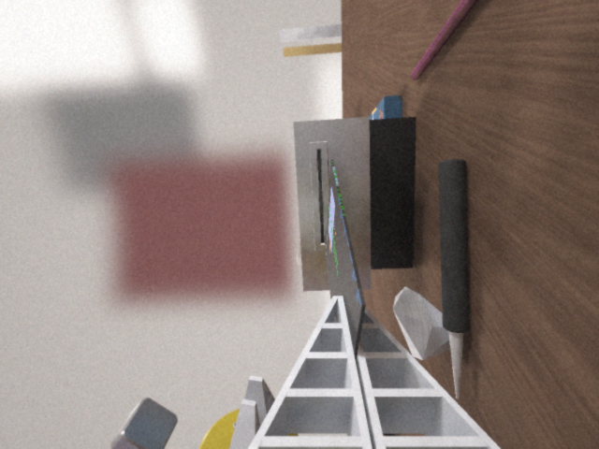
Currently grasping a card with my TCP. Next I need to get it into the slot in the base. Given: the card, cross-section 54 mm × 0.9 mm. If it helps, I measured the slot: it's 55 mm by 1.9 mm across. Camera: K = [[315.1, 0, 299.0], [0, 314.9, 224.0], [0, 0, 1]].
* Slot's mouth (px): (320, 198)
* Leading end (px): (328, 210)
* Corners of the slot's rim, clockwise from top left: (317, 150), (320, 150), (324, 242), (321, 242)
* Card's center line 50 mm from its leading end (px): (339, 280)
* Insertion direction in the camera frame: [0.06, -0.22, 0.97]
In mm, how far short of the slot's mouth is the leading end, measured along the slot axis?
Can't tell exactly when looking along the axis: about 16 to 35 mm. A side view would help.
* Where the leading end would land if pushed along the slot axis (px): (327, 202)
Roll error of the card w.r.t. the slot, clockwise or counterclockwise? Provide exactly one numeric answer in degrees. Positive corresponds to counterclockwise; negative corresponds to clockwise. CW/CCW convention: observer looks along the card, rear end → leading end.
-4
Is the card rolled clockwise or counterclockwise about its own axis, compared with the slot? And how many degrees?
Clockwise, 4°
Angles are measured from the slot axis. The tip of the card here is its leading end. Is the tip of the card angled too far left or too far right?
Too far left
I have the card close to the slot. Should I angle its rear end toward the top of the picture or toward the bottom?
Top
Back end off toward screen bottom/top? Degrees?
Toward screen bottom, 22°
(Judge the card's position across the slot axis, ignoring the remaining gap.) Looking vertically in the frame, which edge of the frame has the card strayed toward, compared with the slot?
The bottom edge
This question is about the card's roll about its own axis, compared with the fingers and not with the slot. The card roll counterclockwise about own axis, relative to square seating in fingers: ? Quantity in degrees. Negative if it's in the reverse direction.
0
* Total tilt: 22°
